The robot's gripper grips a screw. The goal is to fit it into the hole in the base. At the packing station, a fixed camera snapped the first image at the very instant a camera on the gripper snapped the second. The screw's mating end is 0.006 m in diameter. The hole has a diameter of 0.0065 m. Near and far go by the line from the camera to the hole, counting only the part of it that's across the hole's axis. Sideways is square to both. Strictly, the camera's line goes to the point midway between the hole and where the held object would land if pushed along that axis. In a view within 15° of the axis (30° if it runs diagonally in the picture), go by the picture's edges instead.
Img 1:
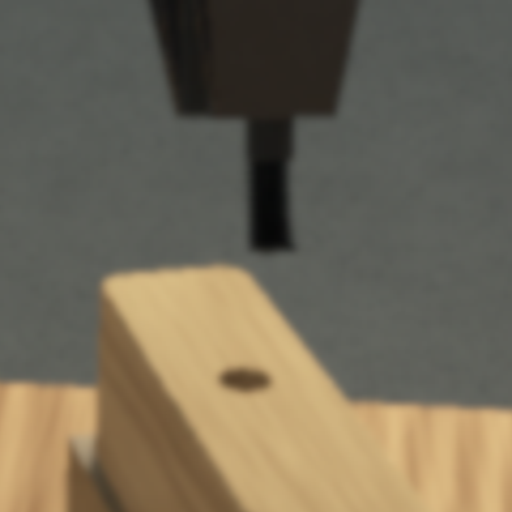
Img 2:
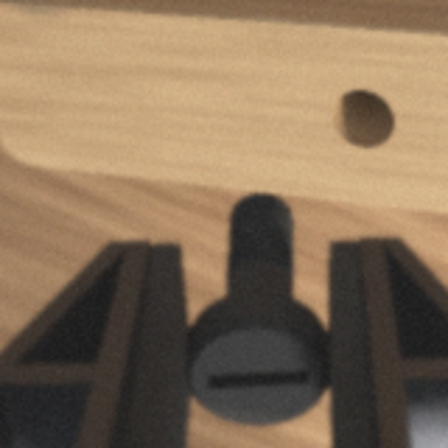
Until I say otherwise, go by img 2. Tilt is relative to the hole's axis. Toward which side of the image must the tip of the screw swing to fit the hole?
Right

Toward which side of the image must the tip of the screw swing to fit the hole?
Right

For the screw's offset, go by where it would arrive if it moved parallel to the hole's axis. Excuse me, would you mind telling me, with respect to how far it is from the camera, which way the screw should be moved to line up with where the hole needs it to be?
Nearer the camera

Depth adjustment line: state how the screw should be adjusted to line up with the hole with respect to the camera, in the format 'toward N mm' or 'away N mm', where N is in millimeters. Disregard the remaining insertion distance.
toward 3 mm
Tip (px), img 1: (272, 251)
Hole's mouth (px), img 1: (244, 379)
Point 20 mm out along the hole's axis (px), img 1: (252, 215)
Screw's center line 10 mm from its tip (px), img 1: (270, 161)
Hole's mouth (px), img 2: (363, 119)
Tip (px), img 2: (261, 217)
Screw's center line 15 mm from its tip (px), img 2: (258, 323)
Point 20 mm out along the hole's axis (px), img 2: (303, 229)
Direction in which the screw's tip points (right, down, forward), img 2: [0.00, -0.67, 0.74]
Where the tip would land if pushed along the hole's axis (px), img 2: (317, 124)
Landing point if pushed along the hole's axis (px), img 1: (265, 396)

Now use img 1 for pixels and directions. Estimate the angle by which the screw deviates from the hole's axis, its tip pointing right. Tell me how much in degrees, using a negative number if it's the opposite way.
4
